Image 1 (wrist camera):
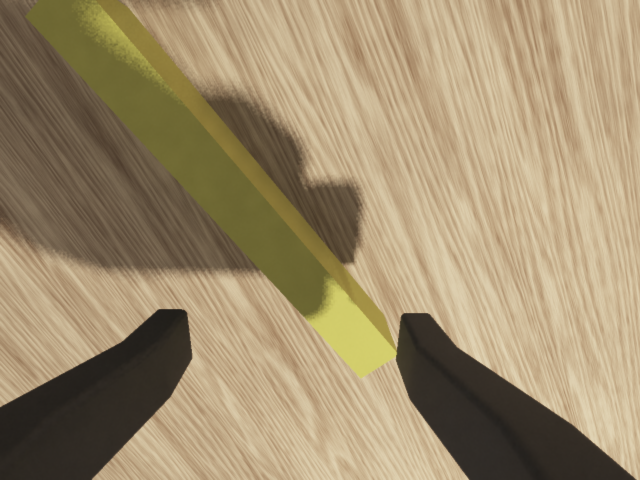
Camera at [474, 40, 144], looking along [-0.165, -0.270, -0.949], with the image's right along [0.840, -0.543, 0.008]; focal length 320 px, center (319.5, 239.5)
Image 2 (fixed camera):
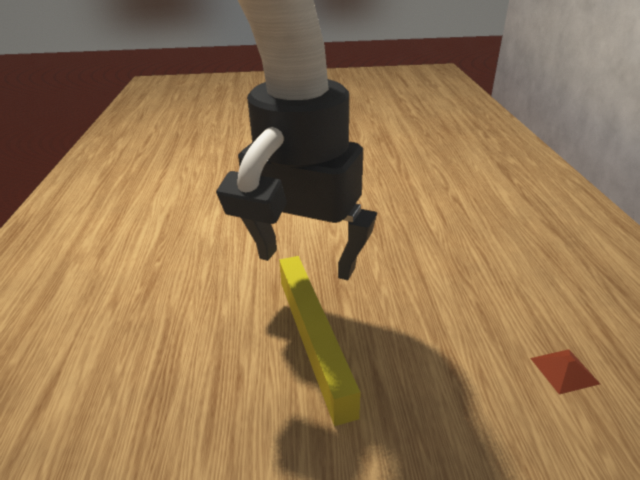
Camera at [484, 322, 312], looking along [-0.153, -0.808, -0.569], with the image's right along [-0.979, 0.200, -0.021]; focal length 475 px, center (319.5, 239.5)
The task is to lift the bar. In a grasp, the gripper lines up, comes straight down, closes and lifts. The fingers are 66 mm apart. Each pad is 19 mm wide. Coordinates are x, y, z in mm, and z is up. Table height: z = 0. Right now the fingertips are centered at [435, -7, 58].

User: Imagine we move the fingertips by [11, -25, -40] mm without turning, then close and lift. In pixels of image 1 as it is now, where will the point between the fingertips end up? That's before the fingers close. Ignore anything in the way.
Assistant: [352, 311]

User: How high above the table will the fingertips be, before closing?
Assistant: 17 mm

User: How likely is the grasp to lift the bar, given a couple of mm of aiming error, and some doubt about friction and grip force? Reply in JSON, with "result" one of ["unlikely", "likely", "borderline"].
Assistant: {"result": "likely"}

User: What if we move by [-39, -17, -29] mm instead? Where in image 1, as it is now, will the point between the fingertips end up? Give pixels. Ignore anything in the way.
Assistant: [247, 366]

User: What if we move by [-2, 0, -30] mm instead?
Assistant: [294, 295]
